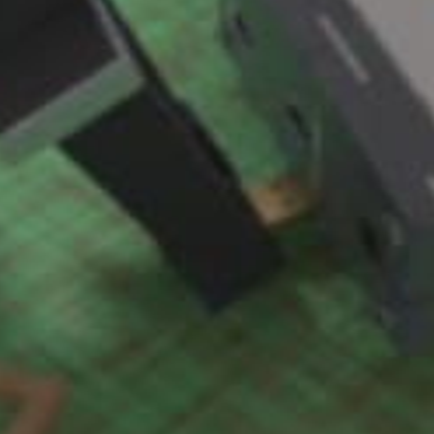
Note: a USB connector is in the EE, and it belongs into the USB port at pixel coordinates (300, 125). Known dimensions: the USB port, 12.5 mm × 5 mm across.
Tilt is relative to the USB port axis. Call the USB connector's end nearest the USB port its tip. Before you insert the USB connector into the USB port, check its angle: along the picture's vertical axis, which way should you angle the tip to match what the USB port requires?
Down

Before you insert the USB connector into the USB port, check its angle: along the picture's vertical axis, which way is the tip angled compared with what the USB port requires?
Up

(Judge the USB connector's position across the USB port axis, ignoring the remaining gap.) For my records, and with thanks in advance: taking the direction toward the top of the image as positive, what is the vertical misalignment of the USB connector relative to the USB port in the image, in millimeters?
-14 mm
